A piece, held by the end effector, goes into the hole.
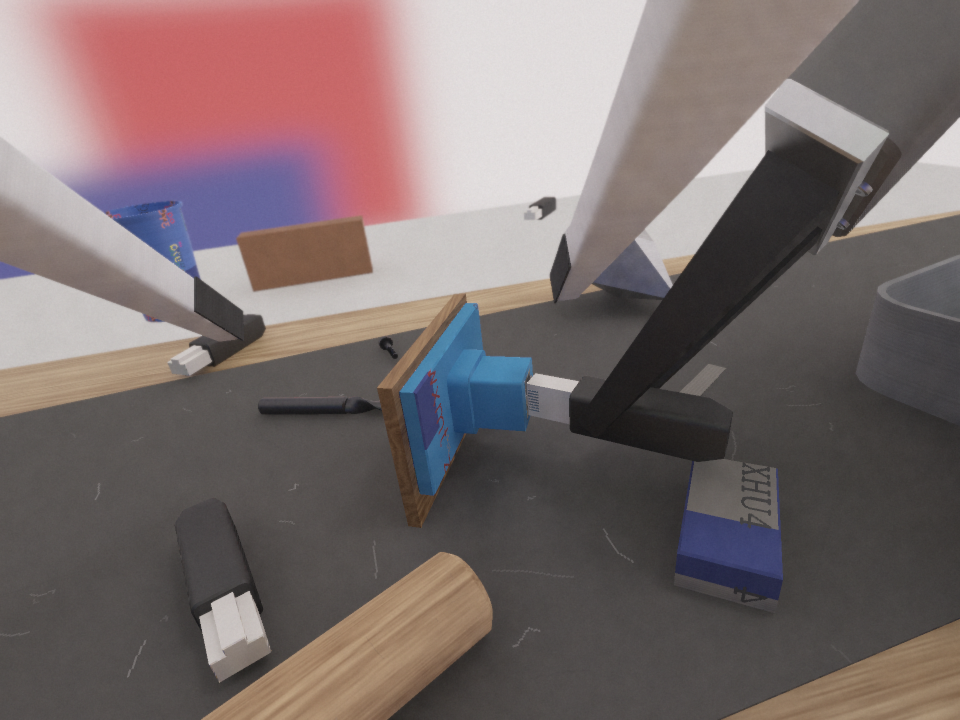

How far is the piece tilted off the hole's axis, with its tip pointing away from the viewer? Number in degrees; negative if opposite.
12

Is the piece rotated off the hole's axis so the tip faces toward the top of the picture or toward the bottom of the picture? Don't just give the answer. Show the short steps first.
Tip at (531, 394)
50 mm back along its center line: (700, 428)
If it were straight, that would be at (702, 403)
The difference has a component of 25.0 px toward the bottom of the picture
At about 3.6 px/mm, that's 25.0 / 3.6 = 6.9 mm
Its back end leans asin(6.9 / 50) = 8° that way, so its tip points toward the top of the picture
Answer: Up

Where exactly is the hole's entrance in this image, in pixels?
(528, 393)

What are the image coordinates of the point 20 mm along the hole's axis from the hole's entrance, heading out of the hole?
(593, 397)

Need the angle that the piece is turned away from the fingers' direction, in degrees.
58°

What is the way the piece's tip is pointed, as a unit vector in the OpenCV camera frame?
[-0.87, -0.16, 0.47]

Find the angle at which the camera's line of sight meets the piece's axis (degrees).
68°

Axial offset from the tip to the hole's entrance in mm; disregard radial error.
0.9 mm

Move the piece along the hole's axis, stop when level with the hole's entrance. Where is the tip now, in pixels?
(528, 393)
